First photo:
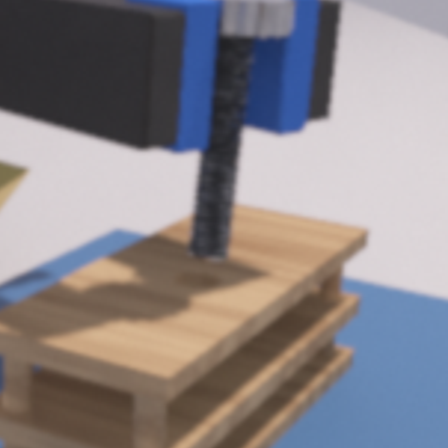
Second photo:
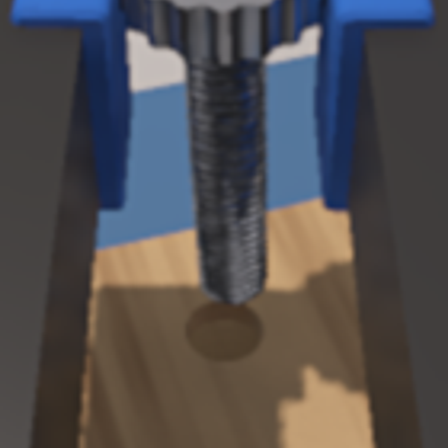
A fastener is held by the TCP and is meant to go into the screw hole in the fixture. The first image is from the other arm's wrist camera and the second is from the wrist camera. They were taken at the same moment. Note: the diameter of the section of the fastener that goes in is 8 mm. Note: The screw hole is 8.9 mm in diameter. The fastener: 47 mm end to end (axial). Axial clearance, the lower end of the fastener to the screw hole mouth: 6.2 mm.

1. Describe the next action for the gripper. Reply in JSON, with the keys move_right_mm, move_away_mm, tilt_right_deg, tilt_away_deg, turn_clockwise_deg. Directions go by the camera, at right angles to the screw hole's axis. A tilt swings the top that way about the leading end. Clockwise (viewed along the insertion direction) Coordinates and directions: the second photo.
{"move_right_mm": -1.0, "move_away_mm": -2.9, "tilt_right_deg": 1, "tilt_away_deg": -1, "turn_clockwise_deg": 0}
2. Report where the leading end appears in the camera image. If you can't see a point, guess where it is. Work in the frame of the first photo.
(208, 253)
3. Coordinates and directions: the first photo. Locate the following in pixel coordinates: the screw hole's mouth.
(198, 280)
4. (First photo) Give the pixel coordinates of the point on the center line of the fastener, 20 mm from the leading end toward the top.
(220, 147)
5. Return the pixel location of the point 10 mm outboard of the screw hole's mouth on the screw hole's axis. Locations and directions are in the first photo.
(201, 229)
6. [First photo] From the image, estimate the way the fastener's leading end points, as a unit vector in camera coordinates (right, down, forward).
[-0.07, 0.94, 0.33]
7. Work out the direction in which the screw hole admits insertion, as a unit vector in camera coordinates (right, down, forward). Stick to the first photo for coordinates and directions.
[-0.04, 0.94, 0.33]
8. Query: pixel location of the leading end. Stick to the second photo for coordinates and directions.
(233, 279)
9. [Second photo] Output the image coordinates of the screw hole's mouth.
(224, 330)
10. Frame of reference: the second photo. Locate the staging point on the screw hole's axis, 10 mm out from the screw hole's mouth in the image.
(224, 279)
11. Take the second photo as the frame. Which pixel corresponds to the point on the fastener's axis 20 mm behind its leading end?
(228, 157)
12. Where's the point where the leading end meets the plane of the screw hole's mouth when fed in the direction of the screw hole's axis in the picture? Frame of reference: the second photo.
(233, 310)
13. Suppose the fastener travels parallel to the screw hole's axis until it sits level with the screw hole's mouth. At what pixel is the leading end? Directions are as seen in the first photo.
(205, 285)
